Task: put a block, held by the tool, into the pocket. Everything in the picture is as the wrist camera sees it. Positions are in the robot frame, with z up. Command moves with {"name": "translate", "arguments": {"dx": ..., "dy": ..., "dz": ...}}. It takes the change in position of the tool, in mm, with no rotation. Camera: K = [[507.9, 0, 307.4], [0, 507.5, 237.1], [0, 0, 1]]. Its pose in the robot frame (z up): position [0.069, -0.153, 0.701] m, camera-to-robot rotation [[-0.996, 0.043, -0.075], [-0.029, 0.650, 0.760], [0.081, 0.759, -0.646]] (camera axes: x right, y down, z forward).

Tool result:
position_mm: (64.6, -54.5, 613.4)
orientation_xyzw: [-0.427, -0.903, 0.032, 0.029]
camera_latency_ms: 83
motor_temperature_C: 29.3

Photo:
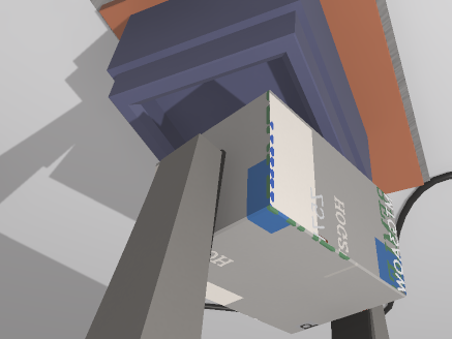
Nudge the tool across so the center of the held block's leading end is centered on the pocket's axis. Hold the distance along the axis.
{"name": "translate", "arguments": {"dx": 8.4, "dy": 3.1, "dz": -0.8}}
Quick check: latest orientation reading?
[-0.427, -0.903, 0.032, 0.029]
